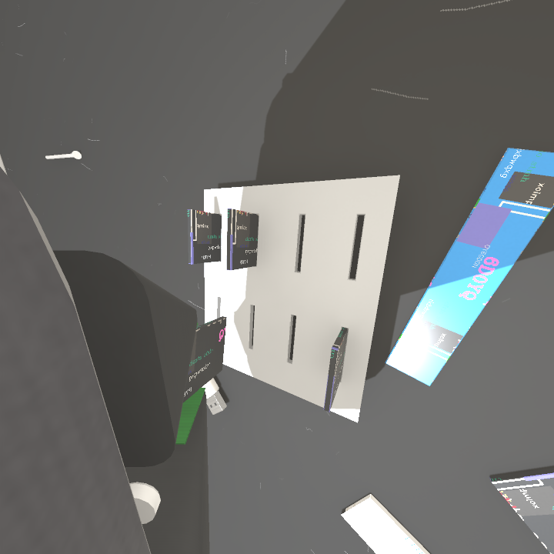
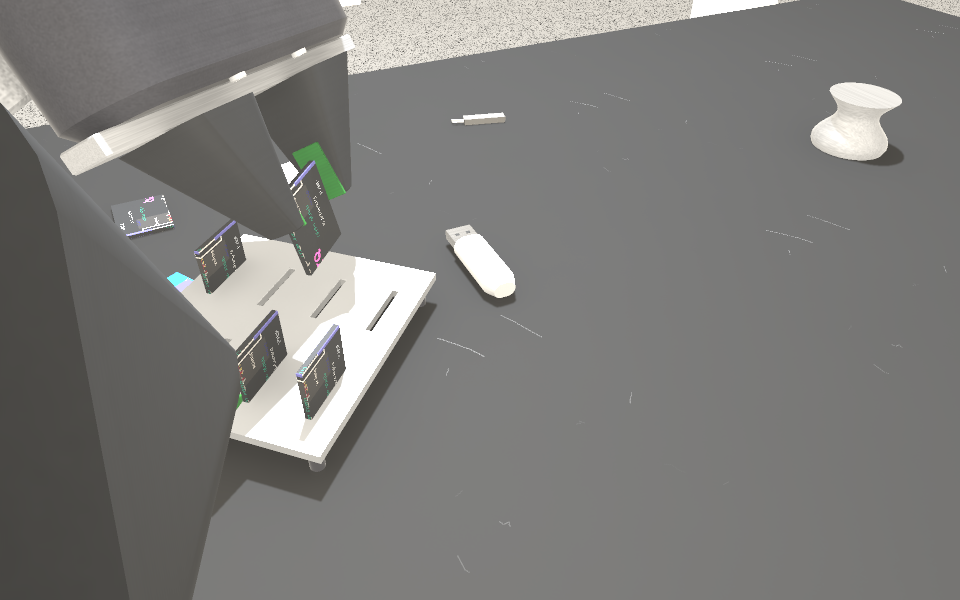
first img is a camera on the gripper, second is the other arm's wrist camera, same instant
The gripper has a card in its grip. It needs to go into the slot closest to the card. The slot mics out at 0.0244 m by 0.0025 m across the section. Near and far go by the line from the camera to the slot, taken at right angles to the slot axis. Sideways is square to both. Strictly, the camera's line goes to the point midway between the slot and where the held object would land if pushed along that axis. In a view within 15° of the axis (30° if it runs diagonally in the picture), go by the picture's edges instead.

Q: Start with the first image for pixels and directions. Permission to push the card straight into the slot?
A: No. Tilt the card's back end 10° farther from the camera, pivoting on its leading end. Shift the card 1 mm down in the image and 1 mm closer to the camera. Then push it straight in.
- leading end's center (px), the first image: (222, 343)
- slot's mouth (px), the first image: (251, 327)
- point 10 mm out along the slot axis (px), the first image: (239, 335)
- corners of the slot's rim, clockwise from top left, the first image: (250, 304), (254, 305), (252, 349), (248, 348)
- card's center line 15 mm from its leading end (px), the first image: (200, 357)
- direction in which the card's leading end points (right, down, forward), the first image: [0.35, -0.06, 0.94]
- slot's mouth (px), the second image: (328, 297)
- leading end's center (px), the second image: (324, 254)
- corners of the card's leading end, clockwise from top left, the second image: (336, 233), (341, 234), (311, 276), (306, 275)
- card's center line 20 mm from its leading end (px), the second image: (306, 209)
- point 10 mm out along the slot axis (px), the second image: (325, 276)
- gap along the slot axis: 20 mm
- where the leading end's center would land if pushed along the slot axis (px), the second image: (331, 298)
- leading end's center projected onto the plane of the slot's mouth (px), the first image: (249, 327)
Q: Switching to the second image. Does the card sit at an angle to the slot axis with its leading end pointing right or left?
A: right
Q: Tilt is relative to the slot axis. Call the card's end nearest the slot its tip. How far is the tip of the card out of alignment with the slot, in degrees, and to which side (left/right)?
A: 10 degrees, right
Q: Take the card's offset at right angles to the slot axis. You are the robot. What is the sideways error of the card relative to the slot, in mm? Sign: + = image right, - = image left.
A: +1 mm
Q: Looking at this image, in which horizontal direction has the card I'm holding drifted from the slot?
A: To the right.
